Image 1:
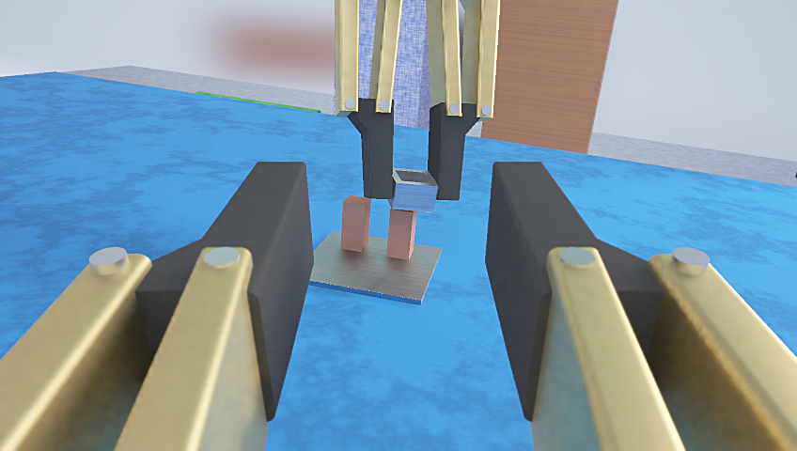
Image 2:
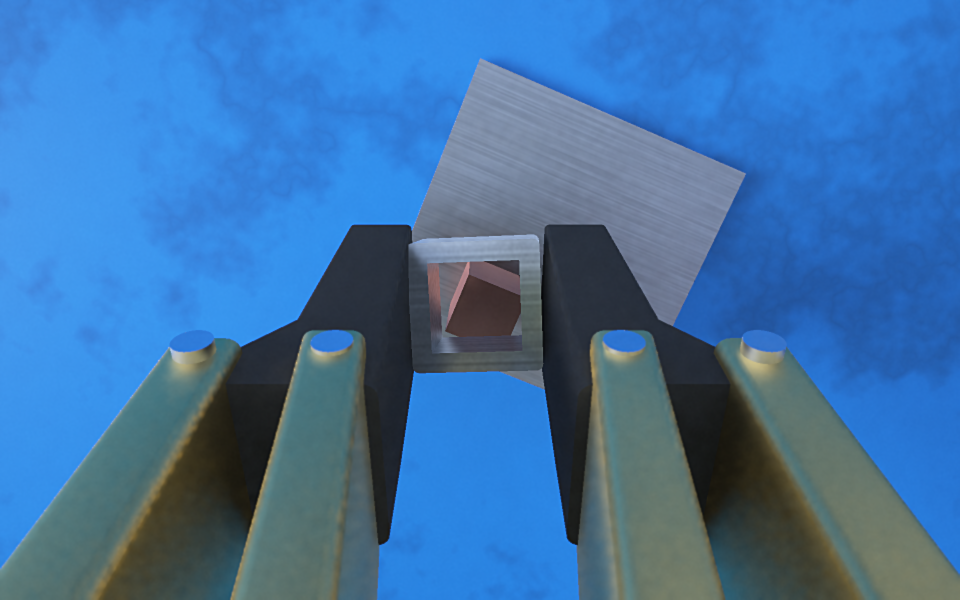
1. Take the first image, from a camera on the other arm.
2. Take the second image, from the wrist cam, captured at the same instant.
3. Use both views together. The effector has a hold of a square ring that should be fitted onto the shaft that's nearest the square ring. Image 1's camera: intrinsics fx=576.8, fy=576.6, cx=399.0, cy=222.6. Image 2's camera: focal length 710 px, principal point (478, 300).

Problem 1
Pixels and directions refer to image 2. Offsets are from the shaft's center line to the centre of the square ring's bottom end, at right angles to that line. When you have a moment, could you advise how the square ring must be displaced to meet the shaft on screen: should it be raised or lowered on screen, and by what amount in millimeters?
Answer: Lowered, 4.2 mm
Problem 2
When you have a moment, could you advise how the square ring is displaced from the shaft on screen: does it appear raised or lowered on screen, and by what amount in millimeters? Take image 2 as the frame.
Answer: Raised, 4.2 mm
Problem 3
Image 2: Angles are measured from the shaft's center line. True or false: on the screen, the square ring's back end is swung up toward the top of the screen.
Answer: True
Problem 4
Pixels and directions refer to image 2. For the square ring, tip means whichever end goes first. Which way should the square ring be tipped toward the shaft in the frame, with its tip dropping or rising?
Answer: rising
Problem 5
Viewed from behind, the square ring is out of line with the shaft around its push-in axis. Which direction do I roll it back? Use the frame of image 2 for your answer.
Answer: Clockwise
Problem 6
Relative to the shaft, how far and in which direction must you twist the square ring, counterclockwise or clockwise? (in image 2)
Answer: Twist it 25° clockwise.
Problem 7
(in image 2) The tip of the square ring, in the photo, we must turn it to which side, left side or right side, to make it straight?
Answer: left
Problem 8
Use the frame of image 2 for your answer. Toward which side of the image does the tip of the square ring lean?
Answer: Right
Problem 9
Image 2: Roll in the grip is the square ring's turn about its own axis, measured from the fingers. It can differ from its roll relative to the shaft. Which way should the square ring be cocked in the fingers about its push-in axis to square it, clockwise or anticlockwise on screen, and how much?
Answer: clockwise, 2°
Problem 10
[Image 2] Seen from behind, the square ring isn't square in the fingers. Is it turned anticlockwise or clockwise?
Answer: anticlockwise
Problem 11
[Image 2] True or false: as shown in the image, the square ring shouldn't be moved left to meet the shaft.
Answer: True
